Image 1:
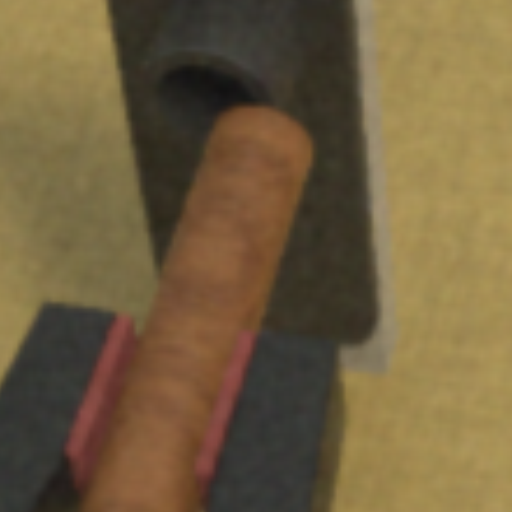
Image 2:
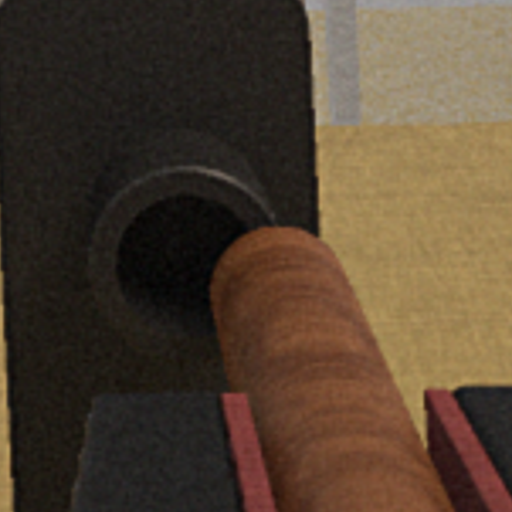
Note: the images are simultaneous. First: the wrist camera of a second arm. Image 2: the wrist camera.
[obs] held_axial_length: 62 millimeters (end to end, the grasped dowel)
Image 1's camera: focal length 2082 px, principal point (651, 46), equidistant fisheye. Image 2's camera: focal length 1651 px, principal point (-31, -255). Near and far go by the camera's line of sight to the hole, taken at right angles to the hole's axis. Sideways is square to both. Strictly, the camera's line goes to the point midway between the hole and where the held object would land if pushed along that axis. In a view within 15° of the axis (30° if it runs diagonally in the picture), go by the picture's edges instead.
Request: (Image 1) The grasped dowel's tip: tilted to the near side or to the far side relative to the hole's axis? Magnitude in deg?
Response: 2° to the near side

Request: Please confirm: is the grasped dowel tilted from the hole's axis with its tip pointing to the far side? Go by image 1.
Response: No

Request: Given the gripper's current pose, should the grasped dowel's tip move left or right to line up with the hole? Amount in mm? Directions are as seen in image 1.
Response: 8.2 mm left

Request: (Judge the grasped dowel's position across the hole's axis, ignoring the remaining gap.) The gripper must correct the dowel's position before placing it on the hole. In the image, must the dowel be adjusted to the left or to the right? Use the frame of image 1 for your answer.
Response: To the left

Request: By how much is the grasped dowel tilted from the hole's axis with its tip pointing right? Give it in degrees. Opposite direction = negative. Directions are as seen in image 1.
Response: -1
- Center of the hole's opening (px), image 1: (207, 105)
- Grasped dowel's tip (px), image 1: (266, 132)
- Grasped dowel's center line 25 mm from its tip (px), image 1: (215, 284)
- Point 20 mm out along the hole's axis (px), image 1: (162, 217)
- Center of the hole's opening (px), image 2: (187, 266)
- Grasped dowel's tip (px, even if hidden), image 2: (277, 286)
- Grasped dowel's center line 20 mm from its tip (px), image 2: (307, 377)
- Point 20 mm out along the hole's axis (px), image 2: (203, 341)
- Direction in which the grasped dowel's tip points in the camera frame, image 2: [0.06, -0.04, 1.00]
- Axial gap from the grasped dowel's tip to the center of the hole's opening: 2.1 mm
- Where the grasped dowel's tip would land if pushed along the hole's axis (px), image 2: (274, 279)
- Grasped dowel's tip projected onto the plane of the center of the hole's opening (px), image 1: (270, 121)

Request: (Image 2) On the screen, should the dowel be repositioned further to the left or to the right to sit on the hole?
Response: It should be repositioned further to the left.

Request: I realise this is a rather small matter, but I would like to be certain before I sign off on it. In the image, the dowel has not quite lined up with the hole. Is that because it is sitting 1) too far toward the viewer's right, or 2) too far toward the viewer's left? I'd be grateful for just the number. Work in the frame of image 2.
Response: 1
